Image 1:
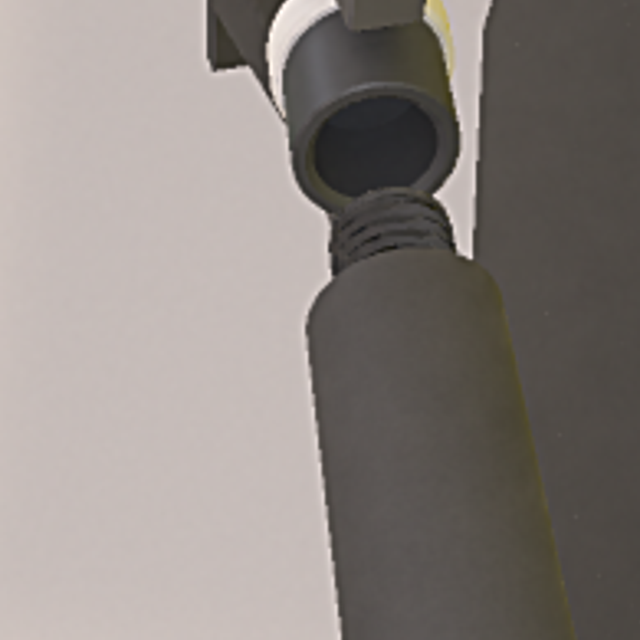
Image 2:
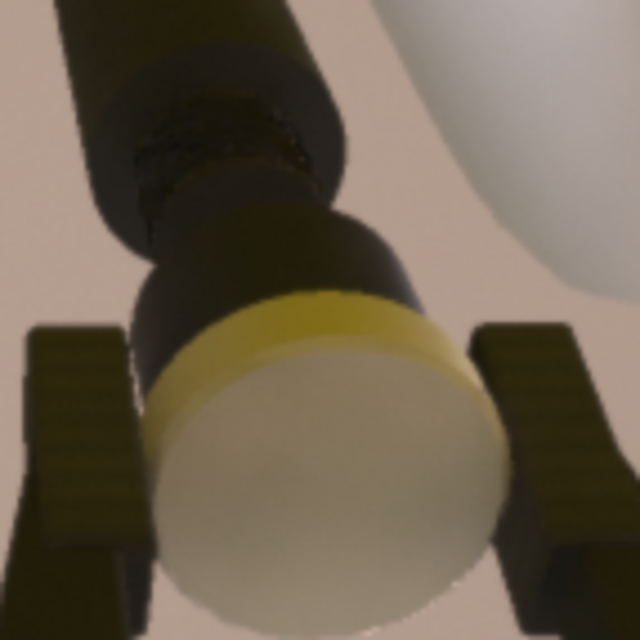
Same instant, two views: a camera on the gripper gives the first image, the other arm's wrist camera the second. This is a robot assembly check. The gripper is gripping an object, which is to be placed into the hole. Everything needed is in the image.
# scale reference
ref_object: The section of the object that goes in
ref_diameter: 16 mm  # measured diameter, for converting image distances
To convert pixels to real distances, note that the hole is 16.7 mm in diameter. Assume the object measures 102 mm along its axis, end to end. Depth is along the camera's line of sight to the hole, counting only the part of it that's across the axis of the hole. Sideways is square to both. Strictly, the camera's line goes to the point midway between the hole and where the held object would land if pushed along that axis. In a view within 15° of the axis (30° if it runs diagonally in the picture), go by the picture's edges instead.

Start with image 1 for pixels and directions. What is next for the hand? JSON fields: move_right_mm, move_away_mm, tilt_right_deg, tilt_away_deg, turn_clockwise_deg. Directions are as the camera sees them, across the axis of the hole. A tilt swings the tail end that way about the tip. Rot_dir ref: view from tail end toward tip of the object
{"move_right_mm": 0.0, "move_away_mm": 0.0, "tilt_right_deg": 0, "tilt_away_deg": 0, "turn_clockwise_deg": 0}
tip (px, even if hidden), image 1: [388, 232]
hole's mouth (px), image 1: [376, 155]
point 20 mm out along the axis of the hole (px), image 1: [393, 260]
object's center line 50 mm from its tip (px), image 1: [441, 546]
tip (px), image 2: [243, 241]
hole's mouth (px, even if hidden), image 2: [271, 326]
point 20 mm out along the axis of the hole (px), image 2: [234, 213]
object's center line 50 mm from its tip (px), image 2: [172, 26]
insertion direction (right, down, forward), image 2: [0.01, 0.48, -0.88]
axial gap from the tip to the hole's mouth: 15 mm
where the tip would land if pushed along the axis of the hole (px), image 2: [271, 326]
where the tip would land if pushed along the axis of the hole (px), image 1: [376, 155]
